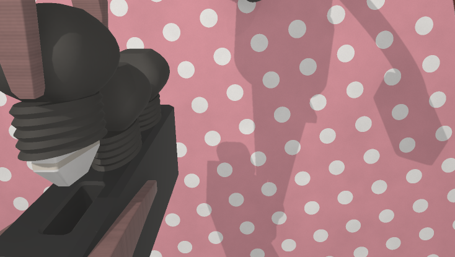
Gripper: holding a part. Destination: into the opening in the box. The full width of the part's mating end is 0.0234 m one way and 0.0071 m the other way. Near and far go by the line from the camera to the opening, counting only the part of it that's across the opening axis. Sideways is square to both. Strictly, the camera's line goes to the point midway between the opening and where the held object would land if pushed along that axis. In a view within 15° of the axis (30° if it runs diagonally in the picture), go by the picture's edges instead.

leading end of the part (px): [74, 178]
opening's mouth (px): [75, 204]
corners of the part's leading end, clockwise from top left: [57, 186], [78, 171], [88, 171], [68, 186]
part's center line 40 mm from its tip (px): [52, 39]
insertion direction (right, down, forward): [0.01, 0.93, 0.36]
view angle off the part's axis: 69.8°
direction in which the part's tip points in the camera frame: [0.04, 0.98, 0.21]
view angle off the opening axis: 56.8°
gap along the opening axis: 10.7 mm
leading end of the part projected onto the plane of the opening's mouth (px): [80, 208]
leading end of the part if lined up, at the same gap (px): [69, 175]
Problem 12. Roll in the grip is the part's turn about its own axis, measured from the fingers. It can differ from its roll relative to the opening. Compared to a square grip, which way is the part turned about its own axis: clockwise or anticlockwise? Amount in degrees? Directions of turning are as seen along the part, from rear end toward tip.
anticlockwise, 0.2°
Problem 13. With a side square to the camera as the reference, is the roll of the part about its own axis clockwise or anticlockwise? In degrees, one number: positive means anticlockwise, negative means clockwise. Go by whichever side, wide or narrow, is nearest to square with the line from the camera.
-33.0
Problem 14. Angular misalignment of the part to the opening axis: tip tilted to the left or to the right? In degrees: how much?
left, 2.9°
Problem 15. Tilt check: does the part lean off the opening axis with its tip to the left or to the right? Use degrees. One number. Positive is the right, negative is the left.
-2.9
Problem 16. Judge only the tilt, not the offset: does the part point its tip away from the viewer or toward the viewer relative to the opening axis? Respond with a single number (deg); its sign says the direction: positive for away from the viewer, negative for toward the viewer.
-8.7
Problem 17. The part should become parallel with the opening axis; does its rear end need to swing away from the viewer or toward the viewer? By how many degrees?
toward, 8.7°
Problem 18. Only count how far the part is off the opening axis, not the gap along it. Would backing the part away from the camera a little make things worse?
No
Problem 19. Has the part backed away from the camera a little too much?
No
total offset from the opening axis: 3.0 mm
